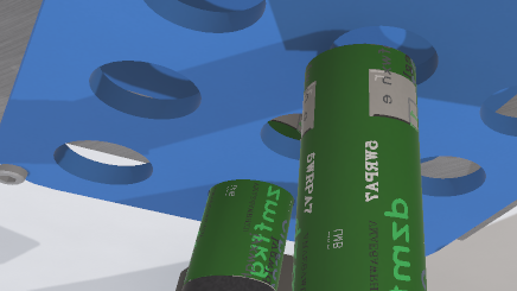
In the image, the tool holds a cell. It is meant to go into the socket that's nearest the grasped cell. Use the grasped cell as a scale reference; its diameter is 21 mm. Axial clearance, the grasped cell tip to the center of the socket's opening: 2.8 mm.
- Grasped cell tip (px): (361, 70)
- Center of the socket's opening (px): (383, 60)
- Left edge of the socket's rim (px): (328, 54)
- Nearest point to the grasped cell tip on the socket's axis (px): (382, 71)
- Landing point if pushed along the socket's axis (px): (362, 58)
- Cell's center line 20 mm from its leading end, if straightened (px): (348, 166)
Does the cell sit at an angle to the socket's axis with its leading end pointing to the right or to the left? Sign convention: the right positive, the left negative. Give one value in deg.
-6.3
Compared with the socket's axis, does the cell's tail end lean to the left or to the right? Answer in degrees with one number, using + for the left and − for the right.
-6.3
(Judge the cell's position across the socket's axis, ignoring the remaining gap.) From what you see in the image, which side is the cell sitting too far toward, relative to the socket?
The left
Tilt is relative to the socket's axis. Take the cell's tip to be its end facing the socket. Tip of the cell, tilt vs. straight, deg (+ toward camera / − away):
5.3°
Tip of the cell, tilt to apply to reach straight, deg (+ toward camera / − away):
-5.3°
